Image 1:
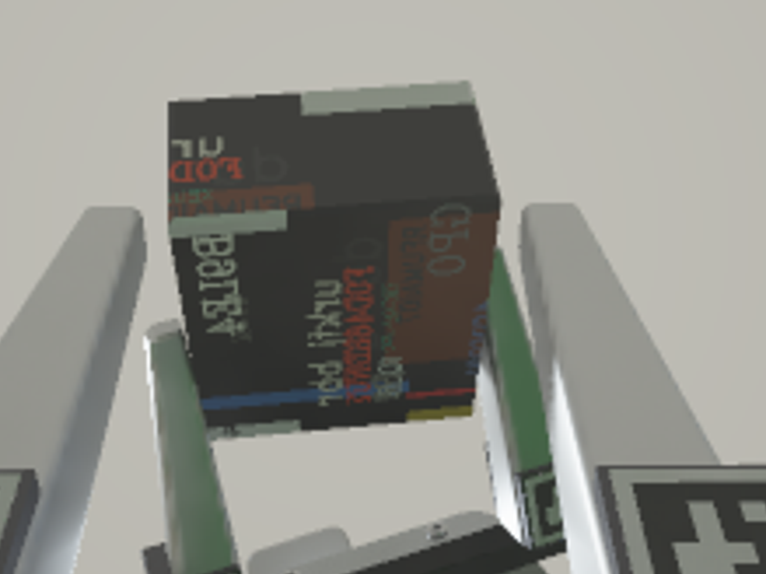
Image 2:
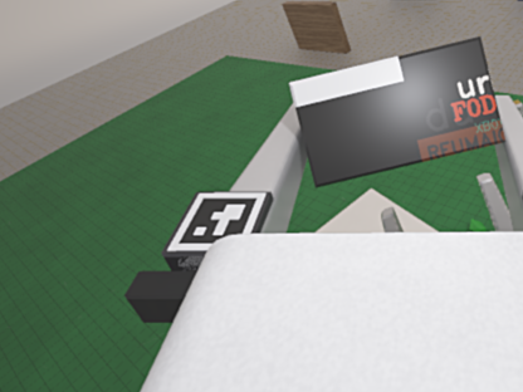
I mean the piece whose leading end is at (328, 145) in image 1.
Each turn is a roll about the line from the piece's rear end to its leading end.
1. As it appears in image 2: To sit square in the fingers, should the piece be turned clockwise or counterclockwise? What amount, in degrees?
Clockwise, 13 degrees
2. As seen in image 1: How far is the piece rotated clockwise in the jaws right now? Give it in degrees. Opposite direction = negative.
13
